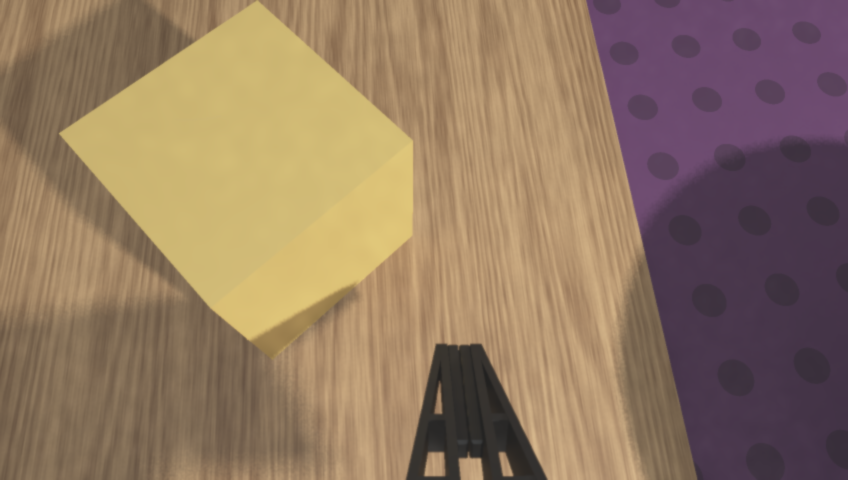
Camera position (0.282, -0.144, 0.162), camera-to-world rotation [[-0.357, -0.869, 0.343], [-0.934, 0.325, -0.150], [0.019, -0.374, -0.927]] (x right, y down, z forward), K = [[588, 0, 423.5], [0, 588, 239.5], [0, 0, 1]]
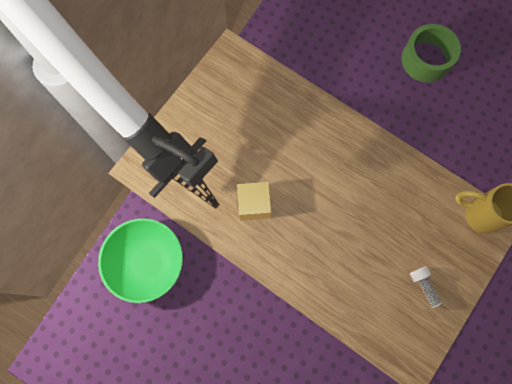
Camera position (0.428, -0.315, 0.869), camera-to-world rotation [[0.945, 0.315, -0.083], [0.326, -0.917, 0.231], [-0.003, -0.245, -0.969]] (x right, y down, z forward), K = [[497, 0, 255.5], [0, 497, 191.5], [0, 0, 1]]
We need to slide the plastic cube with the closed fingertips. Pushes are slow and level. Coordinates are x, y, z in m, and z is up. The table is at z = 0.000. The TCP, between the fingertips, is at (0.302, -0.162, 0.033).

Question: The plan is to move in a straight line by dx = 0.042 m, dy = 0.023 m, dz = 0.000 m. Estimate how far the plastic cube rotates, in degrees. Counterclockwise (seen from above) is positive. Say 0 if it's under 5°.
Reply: 0
